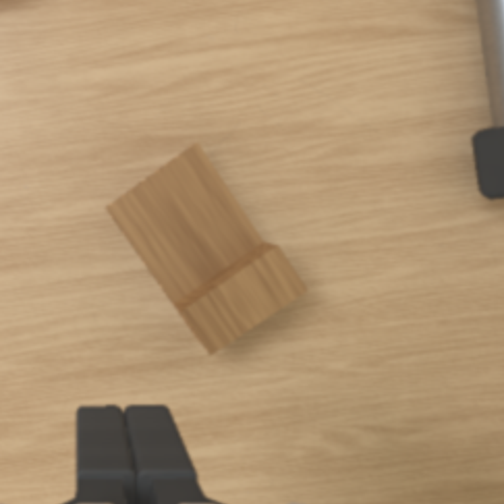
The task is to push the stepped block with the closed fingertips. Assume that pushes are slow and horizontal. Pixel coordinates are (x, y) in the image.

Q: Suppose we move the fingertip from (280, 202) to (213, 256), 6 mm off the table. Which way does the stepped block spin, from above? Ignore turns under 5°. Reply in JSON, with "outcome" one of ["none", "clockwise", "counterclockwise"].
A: {"outcome": "none"}
